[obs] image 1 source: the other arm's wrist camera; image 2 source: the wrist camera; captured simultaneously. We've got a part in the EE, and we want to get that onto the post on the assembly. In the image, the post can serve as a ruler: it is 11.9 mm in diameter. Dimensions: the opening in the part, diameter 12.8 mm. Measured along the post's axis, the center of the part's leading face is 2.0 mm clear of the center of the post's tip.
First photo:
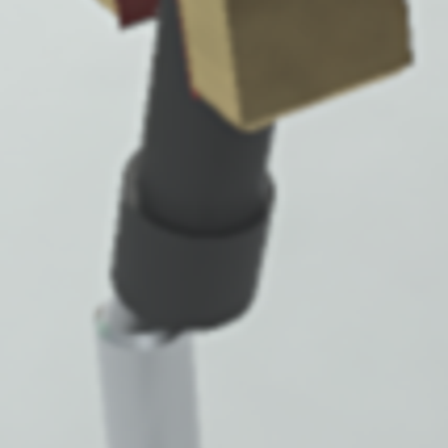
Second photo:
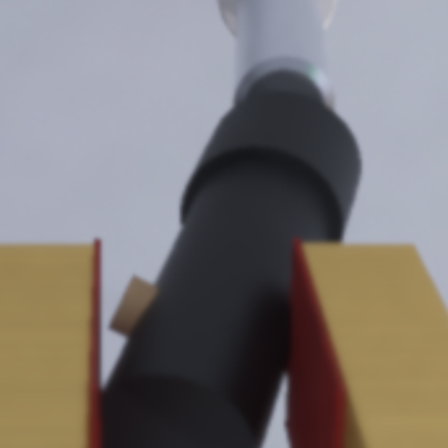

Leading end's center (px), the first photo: [183, 279]
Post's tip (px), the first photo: [142, 309]
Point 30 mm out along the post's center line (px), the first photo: [123, 96]
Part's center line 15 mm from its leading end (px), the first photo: [199, 186]
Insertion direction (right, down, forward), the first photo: [0.04, 0.88, 0.47]
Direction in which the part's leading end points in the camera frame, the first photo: [-0.14, 0.81, 0.56]
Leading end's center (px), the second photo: [284, 162]
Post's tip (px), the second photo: [284, 109]
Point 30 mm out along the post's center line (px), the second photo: [289, 203]
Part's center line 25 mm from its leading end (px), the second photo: [243, 265]
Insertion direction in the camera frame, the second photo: [0.08, -0.43, 0.90]
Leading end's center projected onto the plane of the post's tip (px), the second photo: [284, 156]
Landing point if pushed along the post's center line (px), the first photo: [184, 292]

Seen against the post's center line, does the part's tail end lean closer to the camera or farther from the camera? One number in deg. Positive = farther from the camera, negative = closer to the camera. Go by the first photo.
-7

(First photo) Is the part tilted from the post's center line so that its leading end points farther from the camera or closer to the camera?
Farther

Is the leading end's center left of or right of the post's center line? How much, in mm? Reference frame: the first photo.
5.3 mm right

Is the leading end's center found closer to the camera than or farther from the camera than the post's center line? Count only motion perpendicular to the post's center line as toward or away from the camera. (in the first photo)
Farther

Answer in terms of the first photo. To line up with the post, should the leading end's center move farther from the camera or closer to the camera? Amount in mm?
2.5 mm closer

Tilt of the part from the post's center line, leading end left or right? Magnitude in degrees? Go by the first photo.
10° left

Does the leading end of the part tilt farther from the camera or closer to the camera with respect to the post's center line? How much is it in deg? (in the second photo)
5° closer

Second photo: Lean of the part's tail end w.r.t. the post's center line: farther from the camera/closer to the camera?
Farther
